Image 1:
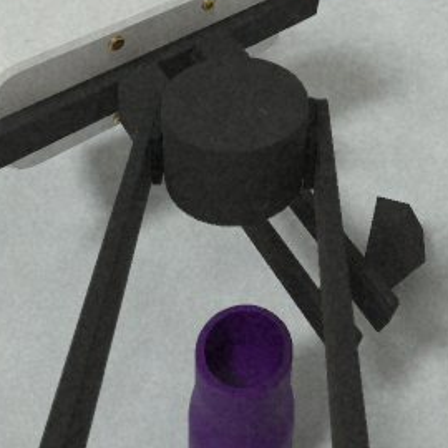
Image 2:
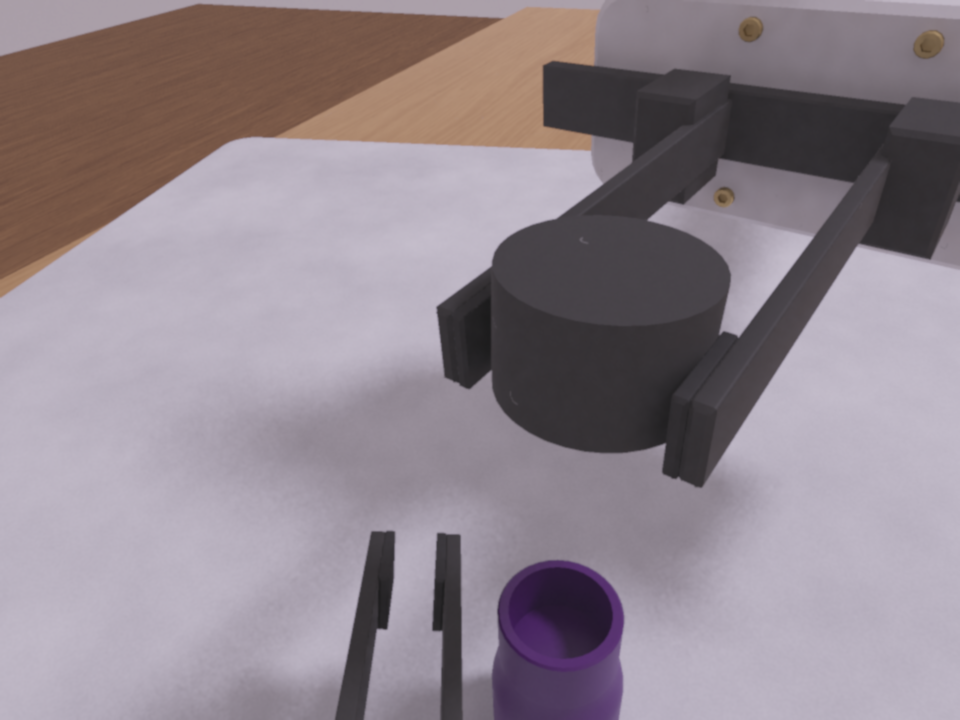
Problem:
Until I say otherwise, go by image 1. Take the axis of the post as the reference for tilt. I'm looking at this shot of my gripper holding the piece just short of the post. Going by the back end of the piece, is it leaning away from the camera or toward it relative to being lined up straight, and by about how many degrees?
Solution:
Toward the camera, 2.0°

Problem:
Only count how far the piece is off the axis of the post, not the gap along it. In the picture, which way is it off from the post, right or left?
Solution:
left
